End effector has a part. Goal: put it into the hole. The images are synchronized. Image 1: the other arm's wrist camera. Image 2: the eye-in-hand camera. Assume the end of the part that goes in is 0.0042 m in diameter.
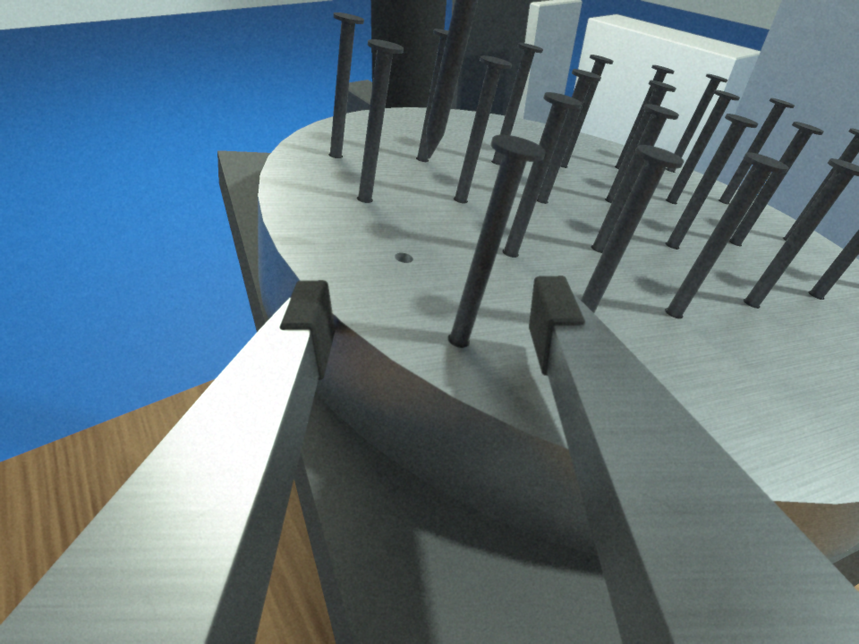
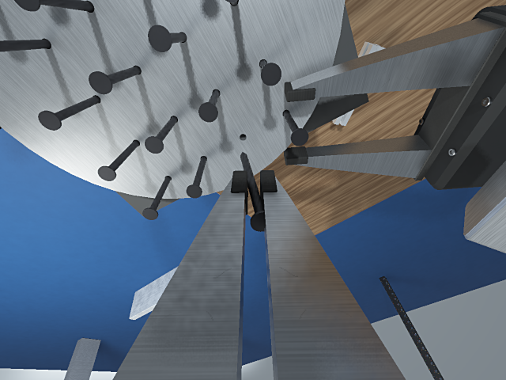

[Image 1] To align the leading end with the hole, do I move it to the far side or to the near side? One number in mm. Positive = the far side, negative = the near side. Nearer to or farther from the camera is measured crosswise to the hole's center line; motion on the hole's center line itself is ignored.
-0.4
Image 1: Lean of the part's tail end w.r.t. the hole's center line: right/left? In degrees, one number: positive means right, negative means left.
2
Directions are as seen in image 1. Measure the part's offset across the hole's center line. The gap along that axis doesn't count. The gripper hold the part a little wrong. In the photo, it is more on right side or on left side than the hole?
Right side
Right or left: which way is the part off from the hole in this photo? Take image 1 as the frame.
It's off to the right.
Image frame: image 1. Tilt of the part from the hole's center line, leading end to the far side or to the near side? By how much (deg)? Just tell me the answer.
6° to the far side
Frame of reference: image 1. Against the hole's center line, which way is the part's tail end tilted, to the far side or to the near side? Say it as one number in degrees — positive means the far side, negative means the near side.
-6
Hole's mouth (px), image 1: [403, 257]
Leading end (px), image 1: [428, 158]
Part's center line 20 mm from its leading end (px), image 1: [450, 69]
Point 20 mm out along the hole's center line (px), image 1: [417, 187]
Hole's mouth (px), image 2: [243, 137]
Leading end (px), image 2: [242, 152]
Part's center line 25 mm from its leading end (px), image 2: [247, 170]
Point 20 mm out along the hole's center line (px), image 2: [243, 148]
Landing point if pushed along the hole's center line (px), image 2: [242, 135]
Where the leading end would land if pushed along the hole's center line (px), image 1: [408, 257]
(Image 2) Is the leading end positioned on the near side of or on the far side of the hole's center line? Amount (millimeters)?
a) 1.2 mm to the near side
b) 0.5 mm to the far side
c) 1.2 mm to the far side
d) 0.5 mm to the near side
a
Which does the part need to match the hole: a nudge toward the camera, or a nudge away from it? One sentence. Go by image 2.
It needs a nudge away from the camera.
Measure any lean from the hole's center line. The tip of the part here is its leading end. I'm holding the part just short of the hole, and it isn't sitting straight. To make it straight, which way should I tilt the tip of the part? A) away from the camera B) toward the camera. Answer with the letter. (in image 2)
B
